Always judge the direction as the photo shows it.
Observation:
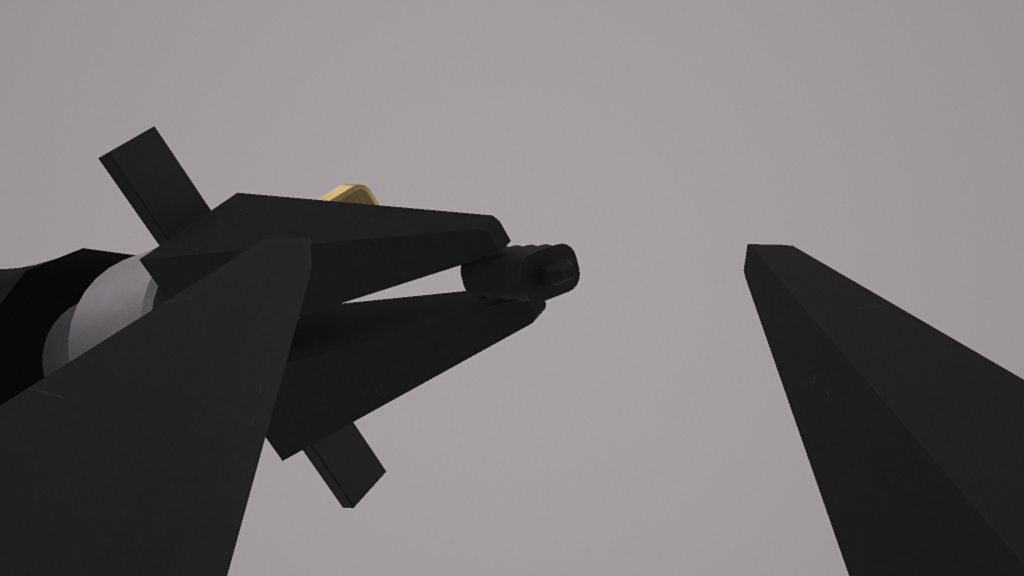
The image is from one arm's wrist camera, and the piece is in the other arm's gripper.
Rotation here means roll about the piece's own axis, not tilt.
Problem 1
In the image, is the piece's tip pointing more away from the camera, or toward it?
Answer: Toward

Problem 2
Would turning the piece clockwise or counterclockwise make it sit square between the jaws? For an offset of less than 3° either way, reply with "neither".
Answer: Counterclockwise
